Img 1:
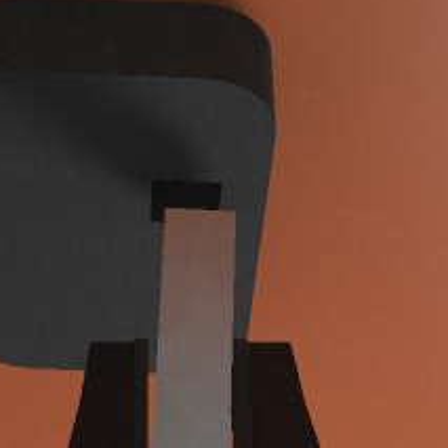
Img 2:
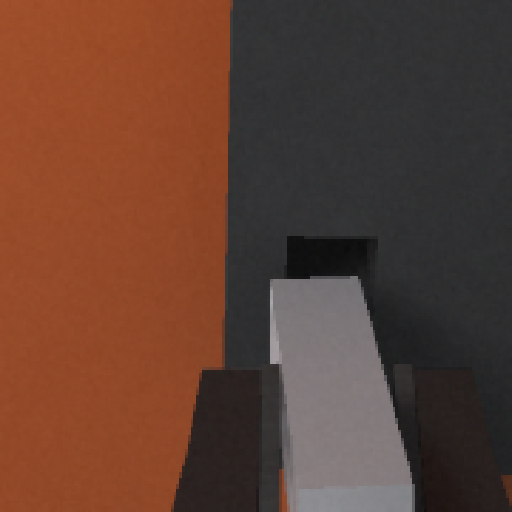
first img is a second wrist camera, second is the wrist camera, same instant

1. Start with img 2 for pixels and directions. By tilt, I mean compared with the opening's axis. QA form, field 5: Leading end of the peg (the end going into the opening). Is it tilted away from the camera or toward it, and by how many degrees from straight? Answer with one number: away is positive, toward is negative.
13.5°
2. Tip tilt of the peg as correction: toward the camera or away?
As correction, the tip should be tilted 13.5° toward the camera.
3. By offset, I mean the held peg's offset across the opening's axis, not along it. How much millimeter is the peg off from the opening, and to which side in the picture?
1.8 mm to the left
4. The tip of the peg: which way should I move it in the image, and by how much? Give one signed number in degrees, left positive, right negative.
-2.9°
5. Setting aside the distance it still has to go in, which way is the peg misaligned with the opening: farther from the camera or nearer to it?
Farther
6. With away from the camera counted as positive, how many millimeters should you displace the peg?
-1.7 mm
